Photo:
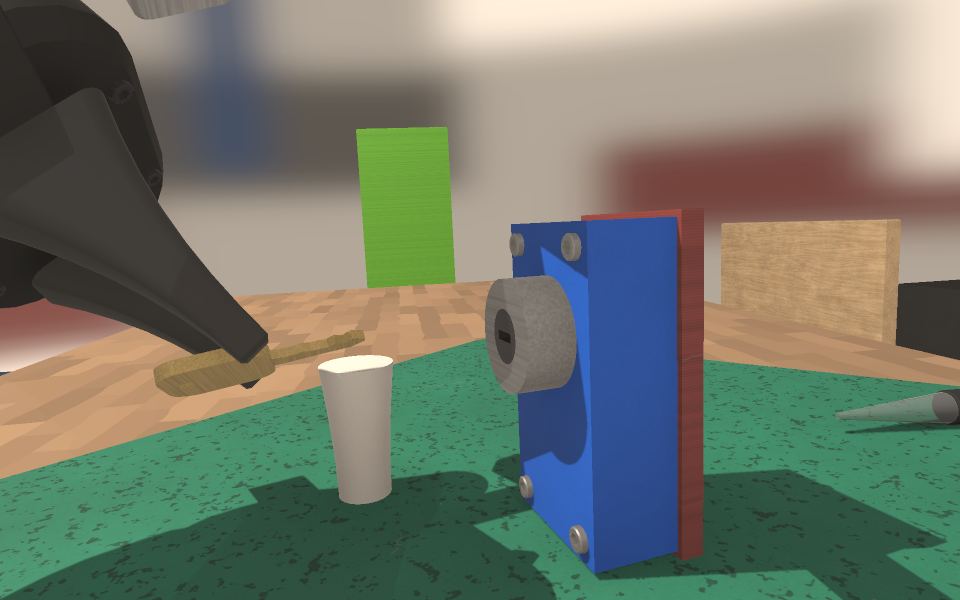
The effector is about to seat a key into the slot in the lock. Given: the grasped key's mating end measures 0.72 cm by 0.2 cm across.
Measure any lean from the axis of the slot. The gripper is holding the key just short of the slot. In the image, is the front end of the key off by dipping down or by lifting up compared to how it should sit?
up

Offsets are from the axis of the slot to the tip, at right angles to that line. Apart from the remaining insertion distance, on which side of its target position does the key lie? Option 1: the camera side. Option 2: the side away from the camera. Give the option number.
2

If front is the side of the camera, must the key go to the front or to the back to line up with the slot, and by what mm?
To the front, 6.6 mm.

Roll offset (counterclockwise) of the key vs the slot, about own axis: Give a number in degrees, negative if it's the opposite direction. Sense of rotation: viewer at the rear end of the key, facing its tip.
25
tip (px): (363, 335)
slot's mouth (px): (504, 336)
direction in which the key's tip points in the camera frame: [0.92, -0.22, 0.31]
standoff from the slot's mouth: 32.0 mm
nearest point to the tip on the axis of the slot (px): (369, 351)
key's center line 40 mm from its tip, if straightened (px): (169, 355)
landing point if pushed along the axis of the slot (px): (493, 321)
